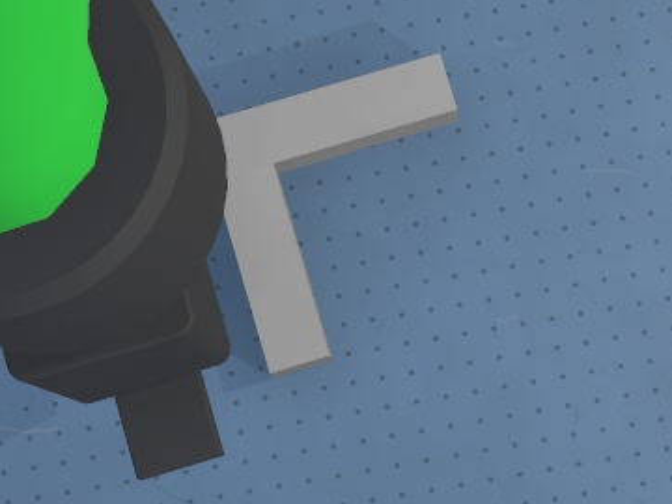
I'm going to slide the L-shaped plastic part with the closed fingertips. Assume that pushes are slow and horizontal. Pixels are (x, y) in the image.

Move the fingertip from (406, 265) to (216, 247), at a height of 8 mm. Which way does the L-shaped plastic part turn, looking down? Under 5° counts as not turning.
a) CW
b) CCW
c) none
a
